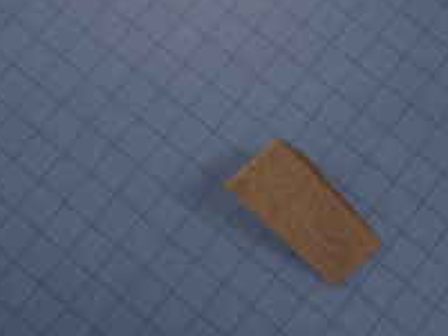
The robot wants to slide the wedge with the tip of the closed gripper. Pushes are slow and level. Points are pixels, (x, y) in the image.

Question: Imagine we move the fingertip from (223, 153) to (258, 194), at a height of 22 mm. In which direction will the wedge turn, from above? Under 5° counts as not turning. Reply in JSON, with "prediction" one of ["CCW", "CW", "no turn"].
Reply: {"prediction": "CCW"}
